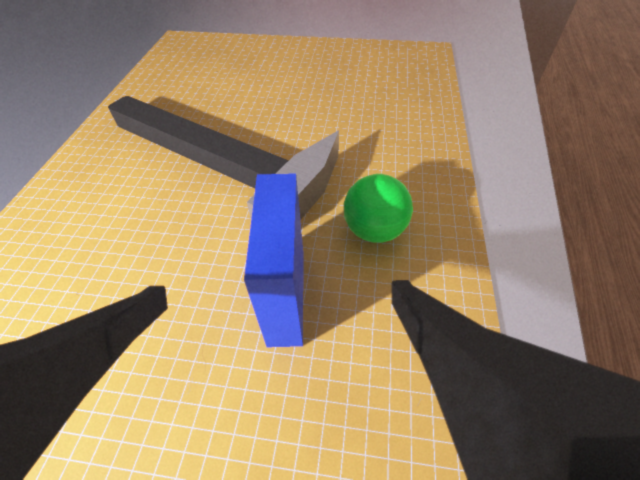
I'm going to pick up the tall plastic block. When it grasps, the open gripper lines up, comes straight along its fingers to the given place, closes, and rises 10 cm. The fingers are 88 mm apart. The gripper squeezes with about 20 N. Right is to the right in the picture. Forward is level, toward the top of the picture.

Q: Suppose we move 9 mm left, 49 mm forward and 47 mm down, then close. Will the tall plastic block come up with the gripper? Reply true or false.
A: true
